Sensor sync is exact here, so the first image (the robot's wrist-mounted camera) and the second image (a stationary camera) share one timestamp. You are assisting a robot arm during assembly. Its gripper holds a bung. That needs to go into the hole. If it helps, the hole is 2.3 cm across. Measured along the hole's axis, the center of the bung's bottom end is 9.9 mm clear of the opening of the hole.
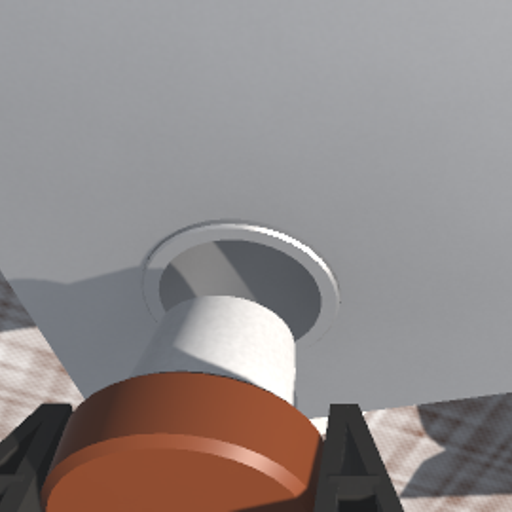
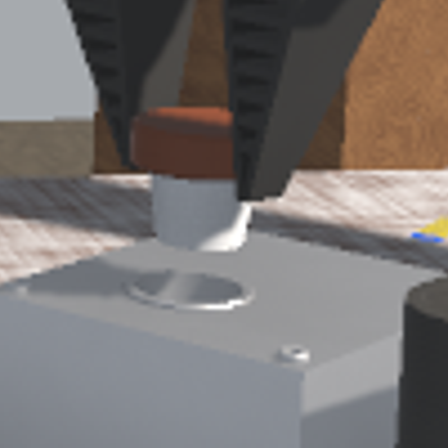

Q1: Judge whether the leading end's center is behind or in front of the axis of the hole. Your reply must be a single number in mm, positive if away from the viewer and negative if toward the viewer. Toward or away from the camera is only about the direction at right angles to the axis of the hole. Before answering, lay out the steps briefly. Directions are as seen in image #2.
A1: Image #2: leading end at [199, 239], hole at [189, 286]
Image #1: leading end at [225, 343], hole at [240, 298]
Let g be the gap along the axis, d the offset away from image #2's camera, and s the offset to the right in image #2
s ≈ 1.7 mm
In image #2 it looks 10.0 mm out along the axis: 0.96 g + 0.27 d = 10.0
In image #1 it looks -0.5 mm across the axis (right is positive): -0.87 d + 0.49 s = -0.5
Solving: g = 10.0 mm, d = 1.5 mm
=> +1.5
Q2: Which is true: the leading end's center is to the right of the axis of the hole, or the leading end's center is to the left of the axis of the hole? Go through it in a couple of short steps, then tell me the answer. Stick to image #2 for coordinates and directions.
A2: Leading end at [199, 239], hole at [189, 286]
Gap along the axis ≈ 9.9 mm
Pushed straight in, it lands at [197, 285]
Its miss has a component of 8.0 px to the right
Scale that way ≈ 4.76 px/mm
Offset = 8.0 / 4.76 = 1.7 mm
=> Right
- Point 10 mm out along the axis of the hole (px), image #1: [227, 355]
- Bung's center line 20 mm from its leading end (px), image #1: [192, 481]
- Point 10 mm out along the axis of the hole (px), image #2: [191, 240]
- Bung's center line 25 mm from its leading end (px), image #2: [205, 123]
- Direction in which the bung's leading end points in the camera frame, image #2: [-0.04, 0.99, 0.14]
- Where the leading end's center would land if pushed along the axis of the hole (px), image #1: [239, 287]
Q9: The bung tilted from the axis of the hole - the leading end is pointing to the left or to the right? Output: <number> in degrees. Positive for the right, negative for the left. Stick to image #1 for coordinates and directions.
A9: 0
